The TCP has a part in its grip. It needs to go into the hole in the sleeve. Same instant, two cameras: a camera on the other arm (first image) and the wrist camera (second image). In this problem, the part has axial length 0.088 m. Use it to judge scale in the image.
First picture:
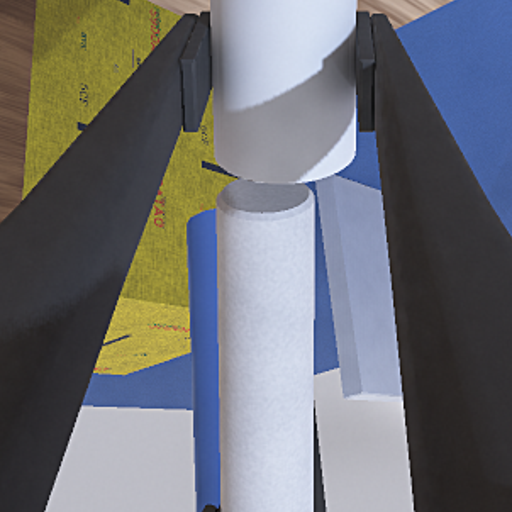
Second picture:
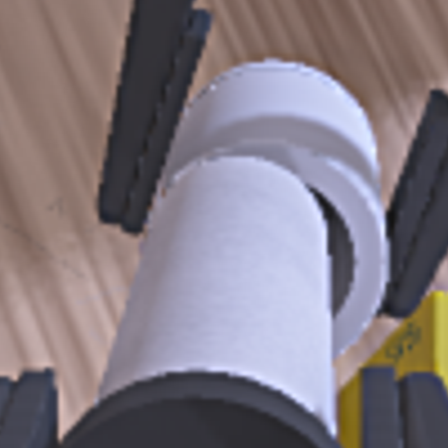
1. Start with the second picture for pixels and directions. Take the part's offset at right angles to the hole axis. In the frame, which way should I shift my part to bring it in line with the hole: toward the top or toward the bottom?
bottom
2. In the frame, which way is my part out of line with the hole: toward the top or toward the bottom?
top
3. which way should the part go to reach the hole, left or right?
right
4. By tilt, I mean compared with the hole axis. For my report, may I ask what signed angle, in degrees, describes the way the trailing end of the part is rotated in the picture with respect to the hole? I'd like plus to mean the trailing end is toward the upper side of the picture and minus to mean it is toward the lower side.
+2°
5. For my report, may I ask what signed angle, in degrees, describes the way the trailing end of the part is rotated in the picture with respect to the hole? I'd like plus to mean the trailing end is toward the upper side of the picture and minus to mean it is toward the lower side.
+2°
